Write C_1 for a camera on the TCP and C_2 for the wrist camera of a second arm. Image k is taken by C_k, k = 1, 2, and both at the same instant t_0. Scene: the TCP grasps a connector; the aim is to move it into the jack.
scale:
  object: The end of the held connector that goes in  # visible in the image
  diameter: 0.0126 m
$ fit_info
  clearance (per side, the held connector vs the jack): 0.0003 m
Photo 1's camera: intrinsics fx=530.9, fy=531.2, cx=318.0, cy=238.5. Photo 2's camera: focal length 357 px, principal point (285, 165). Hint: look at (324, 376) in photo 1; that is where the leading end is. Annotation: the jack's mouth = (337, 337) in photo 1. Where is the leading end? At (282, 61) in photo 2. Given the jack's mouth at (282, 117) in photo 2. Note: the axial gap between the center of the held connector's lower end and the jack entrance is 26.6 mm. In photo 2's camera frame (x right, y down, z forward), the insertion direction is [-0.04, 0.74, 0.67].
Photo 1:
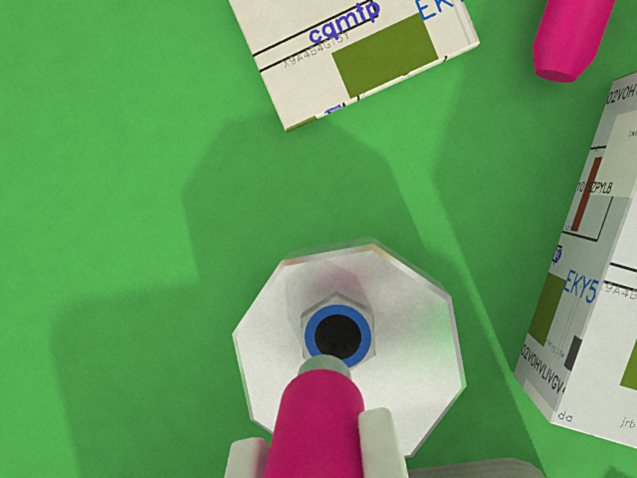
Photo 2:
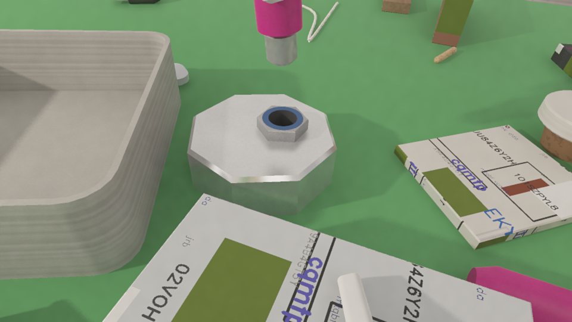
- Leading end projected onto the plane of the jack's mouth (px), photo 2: (280, 115)
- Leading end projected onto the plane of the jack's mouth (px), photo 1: (330, 341)
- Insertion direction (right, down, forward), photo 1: [0.07, -0.11, 0.99]
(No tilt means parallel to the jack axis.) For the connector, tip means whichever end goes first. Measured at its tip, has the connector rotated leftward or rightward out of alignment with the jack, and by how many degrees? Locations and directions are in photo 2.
Rightward, 6°
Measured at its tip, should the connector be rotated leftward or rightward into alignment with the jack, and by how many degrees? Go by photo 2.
Leftward, 6°
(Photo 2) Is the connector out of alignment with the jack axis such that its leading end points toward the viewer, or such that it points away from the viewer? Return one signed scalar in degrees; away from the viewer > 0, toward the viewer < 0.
1
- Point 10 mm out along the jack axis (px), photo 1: (336, 348)
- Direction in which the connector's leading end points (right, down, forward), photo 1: [0.05, -0.21, 0.98]
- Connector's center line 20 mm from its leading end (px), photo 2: (278, 11)
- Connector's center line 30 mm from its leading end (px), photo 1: (318, 455)
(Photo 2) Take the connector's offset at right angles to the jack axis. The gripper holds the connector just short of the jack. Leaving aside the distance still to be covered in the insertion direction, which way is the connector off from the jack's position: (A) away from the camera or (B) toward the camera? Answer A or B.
A
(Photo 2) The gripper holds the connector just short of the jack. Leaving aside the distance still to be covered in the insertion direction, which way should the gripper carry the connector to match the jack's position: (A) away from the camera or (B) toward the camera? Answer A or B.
B
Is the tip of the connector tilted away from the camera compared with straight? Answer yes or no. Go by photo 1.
no
